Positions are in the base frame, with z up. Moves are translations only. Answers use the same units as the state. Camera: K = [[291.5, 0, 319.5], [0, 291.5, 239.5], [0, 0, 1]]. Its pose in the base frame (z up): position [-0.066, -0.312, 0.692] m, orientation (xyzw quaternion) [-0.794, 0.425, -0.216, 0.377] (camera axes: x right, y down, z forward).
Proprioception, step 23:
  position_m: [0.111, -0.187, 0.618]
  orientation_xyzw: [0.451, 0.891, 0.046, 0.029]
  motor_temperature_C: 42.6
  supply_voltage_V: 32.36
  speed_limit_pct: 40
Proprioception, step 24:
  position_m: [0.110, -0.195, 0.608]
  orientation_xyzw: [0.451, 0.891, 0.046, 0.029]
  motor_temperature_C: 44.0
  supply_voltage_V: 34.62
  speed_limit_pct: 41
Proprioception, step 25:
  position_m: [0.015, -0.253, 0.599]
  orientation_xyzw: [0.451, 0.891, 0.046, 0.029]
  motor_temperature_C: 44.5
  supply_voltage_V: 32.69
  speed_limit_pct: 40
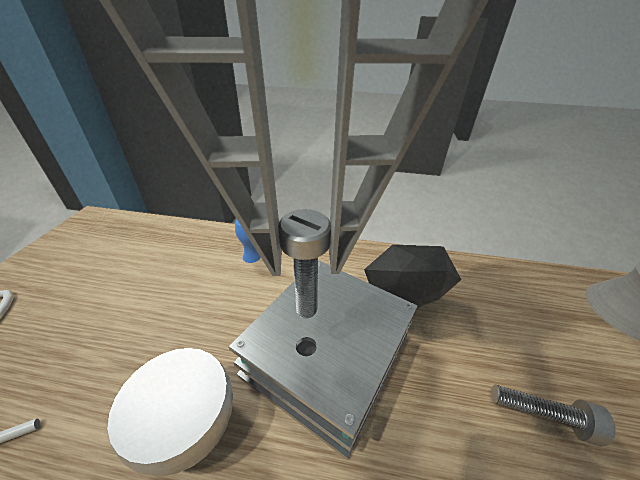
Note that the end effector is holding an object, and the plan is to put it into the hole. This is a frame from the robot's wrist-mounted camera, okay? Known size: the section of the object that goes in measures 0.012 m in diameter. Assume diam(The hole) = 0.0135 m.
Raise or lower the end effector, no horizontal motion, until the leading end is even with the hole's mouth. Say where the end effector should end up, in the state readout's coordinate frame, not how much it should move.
[0.015, -0.253, 0.563]
